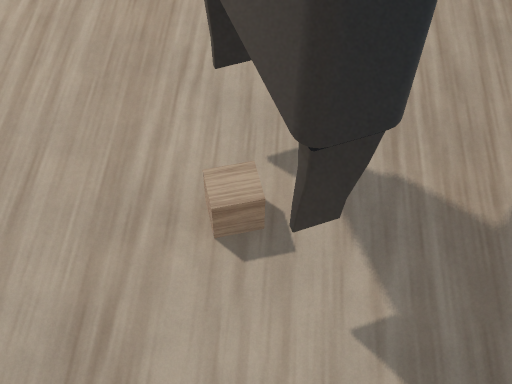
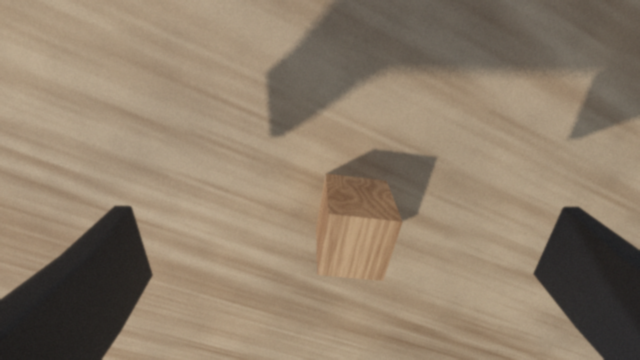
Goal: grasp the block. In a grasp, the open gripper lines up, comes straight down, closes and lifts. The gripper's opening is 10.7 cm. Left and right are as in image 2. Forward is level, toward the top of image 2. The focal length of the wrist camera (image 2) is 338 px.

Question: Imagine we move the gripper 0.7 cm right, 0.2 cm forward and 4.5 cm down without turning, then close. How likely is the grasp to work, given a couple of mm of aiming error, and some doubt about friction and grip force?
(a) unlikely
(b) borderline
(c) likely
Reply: b
